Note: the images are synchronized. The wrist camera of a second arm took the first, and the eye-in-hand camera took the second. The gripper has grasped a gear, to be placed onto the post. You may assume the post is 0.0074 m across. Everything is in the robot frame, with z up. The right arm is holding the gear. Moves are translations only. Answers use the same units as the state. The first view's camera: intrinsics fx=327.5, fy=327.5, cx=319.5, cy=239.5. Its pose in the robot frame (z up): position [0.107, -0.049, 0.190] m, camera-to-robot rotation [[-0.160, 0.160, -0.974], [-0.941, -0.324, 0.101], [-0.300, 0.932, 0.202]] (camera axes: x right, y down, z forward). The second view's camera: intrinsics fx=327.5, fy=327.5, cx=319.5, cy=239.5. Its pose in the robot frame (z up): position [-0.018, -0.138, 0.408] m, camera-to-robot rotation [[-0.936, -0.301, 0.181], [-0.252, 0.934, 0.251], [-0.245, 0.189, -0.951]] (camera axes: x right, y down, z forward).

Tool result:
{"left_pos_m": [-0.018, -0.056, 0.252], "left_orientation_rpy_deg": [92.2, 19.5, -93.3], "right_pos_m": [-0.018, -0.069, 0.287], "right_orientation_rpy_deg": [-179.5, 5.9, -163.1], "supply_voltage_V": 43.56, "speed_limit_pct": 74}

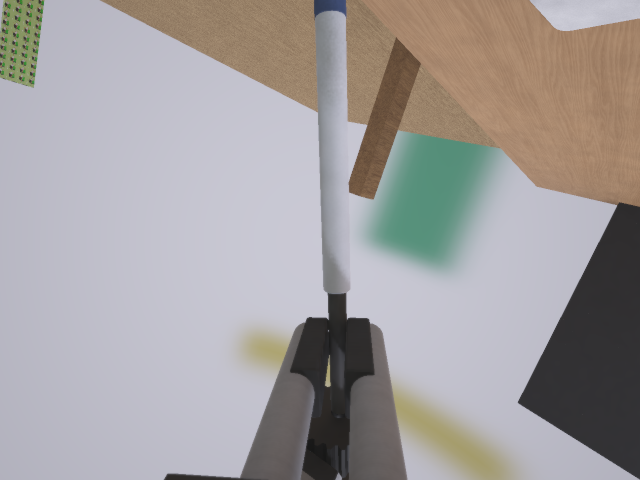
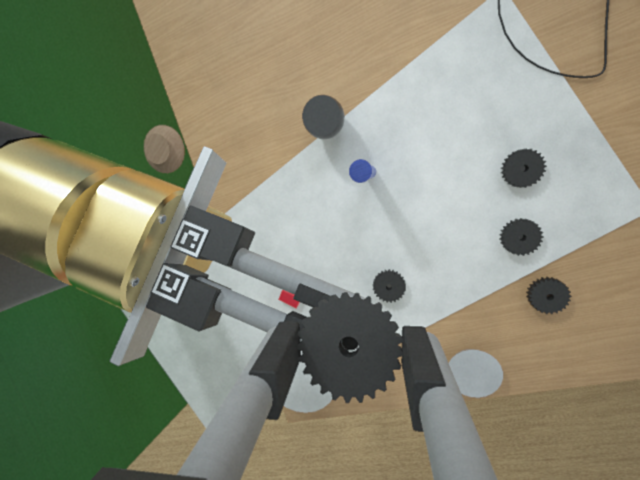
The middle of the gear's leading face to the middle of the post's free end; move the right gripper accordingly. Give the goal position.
[-0.018, -0.068, 0.286]
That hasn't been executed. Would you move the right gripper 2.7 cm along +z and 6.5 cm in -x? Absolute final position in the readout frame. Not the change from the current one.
[-0.083, -0.069, 0.314]
